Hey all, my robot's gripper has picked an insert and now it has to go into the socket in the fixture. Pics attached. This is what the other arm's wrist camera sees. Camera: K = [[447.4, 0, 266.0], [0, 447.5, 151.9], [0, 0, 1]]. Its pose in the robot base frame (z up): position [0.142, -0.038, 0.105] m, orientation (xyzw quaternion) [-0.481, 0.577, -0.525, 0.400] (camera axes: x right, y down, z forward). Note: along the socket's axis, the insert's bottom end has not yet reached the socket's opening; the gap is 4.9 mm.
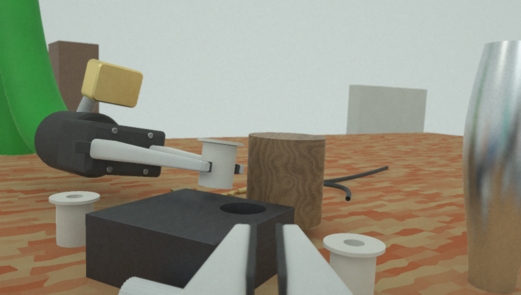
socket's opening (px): (242, 208)
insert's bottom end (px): (215, 186)
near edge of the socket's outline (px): (243, 214)
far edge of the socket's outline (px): (242, 202)
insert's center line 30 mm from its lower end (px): (220, 142)
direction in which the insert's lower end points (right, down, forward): [-0.13, 0.99, 0.00]
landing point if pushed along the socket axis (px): (214, 193)
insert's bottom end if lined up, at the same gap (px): (243, 200)
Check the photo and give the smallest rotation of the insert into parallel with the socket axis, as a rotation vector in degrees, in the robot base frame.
[-6, -6, 0]
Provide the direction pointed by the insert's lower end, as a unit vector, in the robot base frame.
[-0.11, 0.11, -0.99]
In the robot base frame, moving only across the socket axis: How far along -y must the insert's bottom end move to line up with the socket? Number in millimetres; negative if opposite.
12.7
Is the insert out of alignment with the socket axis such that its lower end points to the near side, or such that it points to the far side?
near side
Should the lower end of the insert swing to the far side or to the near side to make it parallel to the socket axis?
far side
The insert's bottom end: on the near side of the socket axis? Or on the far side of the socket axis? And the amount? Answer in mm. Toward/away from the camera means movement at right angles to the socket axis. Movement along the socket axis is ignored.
Unclear from this view: probably between 30.0 mm to the far side and 40.0 mm to the far side. I'd look again from closer, or from another side.
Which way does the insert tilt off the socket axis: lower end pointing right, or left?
left
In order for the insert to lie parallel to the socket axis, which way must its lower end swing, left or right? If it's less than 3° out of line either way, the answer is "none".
right
